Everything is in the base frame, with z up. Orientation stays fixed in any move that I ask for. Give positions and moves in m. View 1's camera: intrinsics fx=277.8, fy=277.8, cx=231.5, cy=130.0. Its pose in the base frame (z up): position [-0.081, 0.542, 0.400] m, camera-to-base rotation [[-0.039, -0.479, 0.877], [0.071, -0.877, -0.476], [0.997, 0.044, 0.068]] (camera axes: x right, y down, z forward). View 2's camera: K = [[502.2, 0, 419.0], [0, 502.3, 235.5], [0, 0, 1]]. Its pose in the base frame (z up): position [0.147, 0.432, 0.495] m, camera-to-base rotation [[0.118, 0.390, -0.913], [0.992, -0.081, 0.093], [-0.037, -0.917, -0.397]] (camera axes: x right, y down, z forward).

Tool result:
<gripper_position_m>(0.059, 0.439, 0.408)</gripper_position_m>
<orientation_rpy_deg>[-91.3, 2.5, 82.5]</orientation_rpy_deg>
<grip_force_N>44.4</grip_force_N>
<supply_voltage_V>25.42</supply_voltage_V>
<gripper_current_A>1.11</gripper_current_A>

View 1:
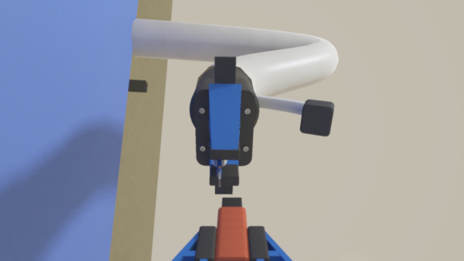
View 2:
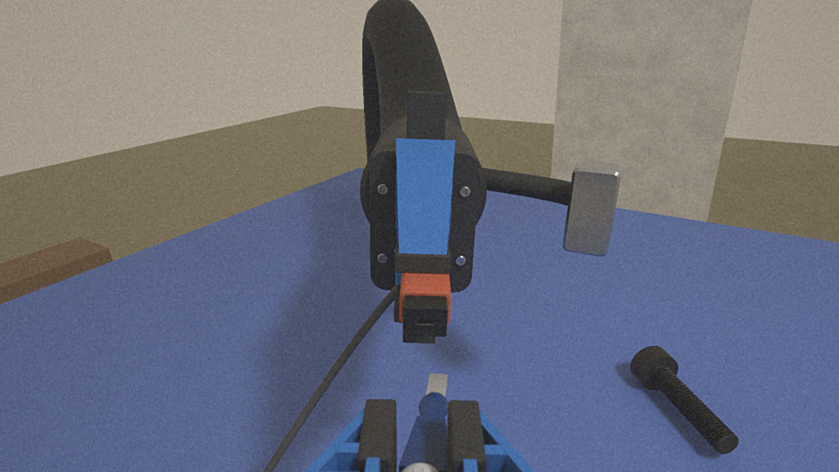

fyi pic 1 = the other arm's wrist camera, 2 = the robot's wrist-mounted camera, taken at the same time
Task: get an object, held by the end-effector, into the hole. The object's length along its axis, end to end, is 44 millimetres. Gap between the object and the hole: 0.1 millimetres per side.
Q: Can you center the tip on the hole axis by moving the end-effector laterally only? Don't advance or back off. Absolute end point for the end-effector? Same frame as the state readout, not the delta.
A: (0.058, 0.435, 0.415)

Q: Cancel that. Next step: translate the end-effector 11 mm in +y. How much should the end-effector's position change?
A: (0.000, 0.011, 0.000)
